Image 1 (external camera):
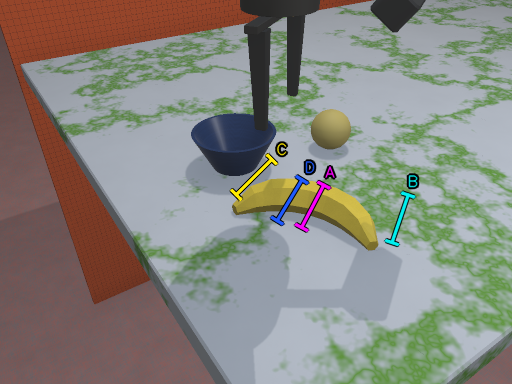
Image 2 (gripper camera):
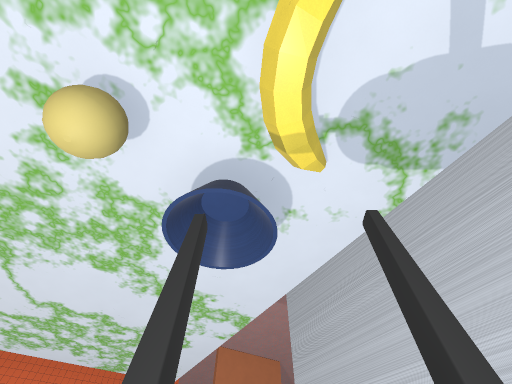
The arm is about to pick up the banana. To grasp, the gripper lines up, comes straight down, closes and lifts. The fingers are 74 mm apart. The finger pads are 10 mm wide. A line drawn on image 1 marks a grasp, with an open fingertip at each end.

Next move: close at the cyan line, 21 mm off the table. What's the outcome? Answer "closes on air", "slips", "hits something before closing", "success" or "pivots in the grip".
closes on air

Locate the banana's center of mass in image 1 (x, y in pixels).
[309, 203]
